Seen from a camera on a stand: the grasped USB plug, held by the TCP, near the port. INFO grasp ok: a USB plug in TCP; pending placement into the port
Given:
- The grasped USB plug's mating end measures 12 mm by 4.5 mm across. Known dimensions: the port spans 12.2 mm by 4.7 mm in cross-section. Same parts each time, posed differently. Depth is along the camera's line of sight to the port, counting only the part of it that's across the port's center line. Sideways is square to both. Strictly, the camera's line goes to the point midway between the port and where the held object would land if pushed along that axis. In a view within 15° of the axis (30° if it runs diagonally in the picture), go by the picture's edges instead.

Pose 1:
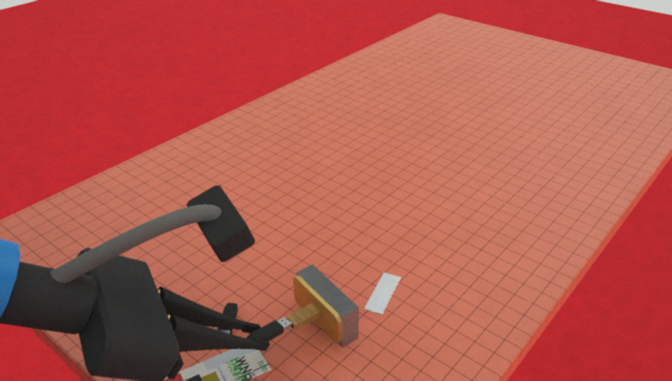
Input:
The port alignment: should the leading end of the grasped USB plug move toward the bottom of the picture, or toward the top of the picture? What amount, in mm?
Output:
Down, 3.1 mm
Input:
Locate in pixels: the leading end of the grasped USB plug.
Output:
[287, 321]

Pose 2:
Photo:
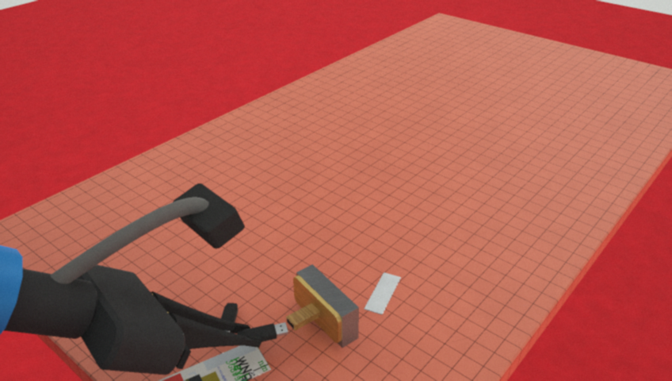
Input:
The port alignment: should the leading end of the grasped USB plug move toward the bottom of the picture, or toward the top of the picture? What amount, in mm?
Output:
Up, 2.3 mm
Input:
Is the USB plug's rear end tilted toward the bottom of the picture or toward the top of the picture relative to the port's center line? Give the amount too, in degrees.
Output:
Up, 16°
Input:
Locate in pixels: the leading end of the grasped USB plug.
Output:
[286, 328]

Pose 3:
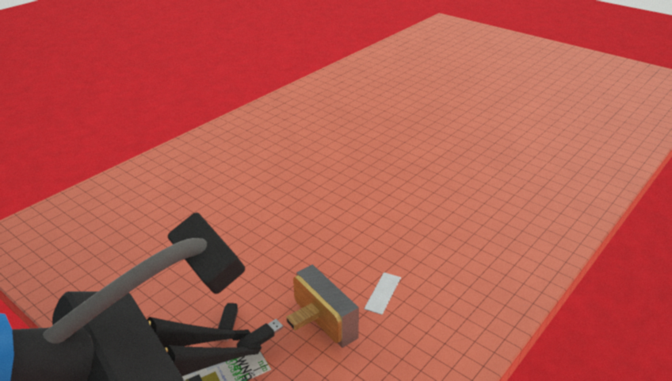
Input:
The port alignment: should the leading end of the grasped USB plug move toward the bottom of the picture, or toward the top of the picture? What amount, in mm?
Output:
Down, 5.5 mm
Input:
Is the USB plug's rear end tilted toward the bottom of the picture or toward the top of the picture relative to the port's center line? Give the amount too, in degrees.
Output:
Down, 4°
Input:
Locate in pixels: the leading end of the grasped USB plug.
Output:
[279, 323]

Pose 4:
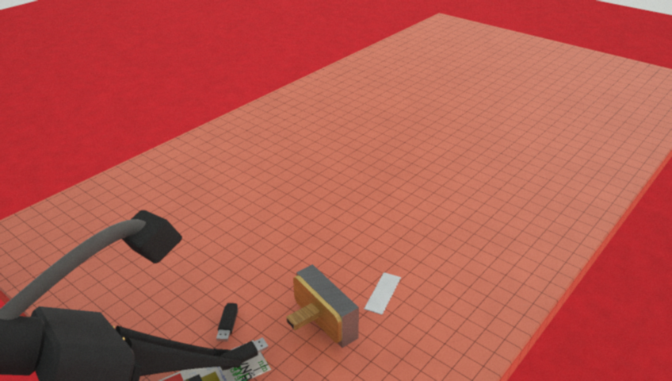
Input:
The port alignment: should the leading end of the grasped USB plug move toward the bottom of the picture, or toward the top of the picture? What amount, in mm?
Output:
Up, 4.8 mm
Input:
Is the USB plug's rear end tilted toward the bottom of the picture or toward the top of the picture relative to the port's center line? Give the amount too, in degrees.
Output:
Up, 3°
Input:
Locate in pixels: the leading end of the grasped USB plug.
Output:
[265, 342]

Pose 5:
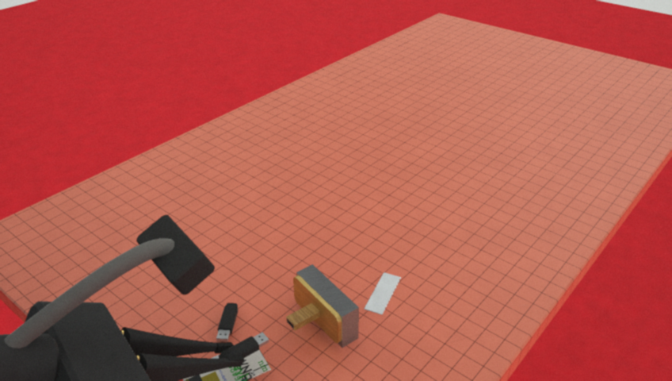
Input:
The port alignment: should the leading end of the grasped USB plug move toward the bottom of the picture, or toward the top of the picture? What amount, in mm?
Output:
0.0 mm
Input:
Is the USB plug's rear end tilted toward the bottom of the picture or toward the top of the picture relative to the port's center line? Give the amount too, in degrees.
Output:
0°
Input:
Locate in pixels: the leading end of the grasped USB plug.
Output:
[265, 337]

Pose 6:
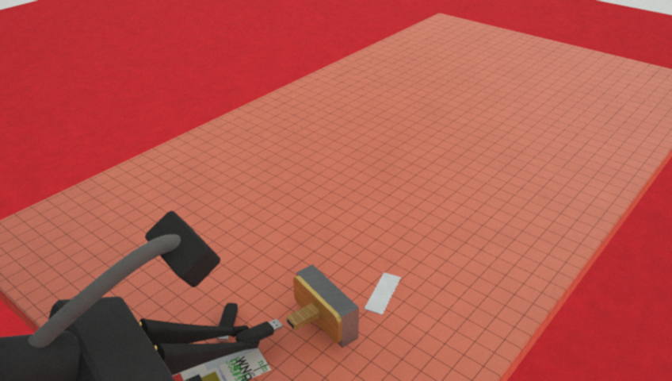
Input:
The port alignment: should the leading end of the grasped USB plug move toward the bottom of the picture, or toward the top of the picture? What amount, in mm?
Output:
Down, 5.4 mm
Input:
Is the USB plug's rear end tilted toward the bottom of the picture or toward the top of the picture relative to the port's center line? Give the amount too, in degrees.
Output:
Up, 4°
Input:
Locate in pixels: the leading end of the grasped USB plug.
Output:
[279, 323]

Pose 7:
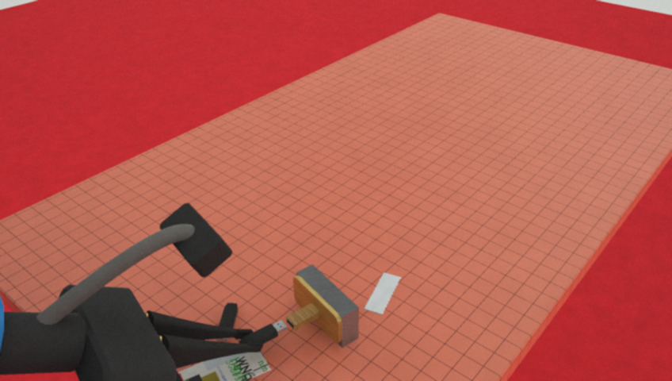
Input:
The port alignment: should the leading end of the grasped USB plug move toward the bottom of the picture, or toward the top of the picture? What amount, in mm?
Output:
Down, 2.0 mm
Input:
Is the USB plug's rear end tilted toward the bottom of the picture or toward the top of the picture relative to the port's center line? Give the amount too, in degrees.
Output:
Up, 1°
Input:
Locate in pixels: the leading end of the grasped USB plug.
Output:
[284, 324]

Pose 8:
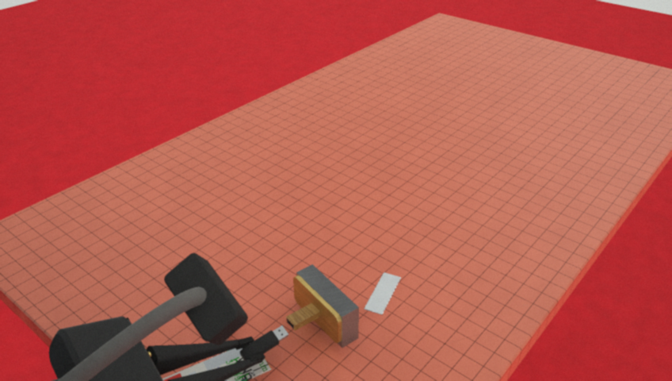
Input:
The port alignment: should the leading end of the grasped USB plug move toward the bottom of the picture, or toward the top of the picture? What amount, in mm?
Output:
Up, 3.7 mm
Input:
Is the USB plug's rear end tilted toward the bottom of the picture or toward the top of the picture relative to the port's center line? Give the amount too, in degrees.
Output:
Down, 3°
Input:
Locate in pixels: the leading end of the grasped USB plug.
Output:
[285, 330]
